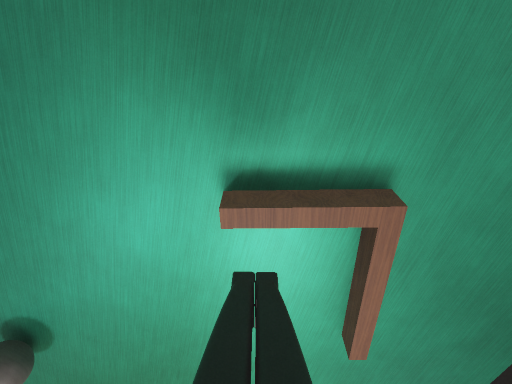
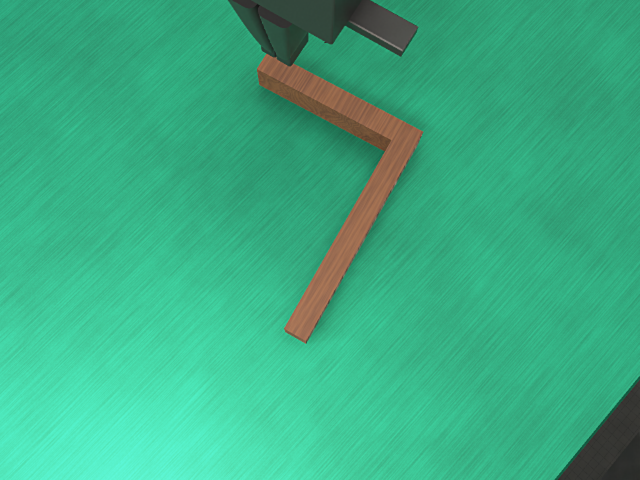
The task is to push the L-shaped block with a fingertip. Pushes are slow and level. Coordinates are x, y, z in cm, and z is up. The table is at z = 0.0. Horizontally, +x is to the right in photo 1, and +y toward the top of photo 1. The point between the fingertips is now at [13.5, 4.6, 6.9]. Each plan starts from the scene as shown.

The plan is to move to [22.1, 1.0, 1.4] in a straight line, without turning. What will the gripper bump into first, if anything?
The L-shaped block

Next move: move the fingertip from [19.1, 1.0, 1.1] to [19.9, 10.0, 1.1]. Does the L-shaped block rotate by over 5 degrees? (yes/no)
no

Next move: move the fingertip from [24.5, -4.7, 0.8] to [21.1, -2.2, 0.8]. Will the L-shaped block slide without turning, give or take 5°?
No.

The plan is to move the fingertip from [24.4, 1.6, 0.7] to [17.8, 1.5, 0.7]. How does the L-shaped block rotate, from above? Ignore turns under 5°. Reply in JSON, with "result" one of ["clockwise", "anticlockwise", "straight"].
{"result": "straight"}

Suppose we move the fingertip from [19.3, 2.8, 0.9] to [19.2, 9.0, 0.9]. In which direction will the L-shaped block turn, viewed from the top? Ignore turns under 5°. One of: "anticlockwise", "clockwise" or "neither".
neither

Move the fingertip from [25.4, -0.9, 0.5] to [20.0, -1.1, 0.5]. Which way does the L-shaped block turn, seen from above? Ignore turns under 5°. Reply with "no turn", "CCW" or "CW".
CW

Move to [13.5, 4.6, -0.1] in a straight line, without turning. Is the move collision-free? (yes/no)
no

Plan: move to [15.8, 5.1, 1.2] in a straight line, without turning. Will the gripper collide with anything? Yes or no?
Yes
